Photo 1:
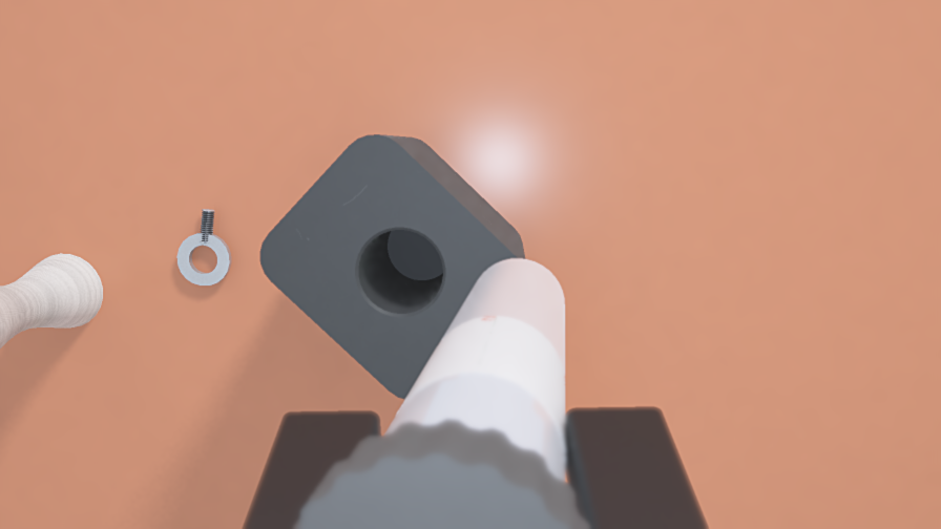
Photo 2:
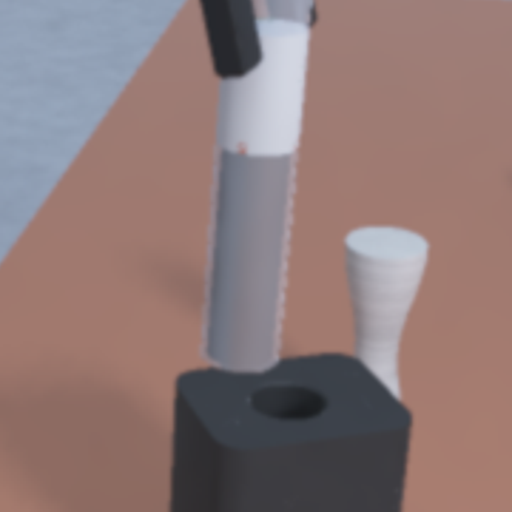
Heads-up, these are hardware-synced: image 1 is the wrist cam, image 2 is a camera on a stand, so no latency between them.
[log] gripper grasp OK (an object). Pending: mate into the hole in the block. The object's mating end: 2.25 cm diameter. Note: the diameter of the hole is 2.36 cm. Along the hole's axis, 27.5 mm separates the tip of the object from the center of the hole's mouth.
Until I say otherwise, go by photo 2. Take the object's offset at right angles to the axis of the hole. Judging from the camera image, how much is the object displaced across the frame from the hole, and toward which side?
15 mm toward the left
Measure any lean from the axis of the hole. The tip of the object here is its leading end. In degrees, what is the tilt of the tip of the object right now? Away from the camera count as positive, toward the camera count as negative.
-4.0°
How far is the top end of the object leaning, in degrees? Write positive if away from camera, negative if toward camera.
+4.0°
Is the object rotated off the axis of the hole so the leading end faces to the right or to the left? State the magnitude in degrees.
left, 1.0°
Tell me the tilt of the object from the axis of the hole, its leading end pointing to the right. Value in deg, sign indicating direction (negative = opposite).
-1.0
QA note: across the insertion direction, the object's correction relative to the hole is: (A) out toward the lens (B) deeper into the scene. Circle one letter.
B
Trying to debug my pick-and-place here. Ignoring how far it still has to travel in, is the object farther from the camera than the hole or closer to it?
Closer
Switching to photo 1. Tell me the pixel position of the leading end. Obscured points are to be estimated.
(517, 303)
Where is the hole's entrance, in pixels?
(400, 272)
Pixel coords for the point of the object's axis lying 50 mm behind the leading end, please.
(502, 359)
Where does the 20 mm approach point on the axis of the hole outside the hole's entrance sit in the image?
(390, 284)
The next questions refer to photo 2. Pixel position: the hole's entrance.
(287, 400)
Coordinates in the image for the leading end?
(239, 359)
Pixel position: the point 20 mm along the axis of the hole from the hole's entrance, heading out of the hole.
(292, 342)
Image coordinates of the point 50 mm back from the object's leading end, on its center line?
(252, 193)
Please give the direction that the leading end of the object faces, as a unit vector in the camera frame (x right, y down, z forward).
[-0.04, 0.92, 0.39]
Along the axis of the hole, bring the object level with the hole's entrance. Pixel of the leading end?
(234, 441)
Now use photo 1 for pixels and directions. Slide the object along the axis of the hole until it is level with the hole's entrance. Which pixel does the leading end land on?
(516, 284)
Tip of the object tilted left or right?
Right
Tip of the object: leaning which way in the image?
Right
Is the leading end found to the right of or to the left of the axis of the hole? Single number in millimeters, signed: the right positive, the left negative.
+32
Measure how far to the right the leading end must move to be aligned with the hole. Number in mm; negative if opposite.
-32
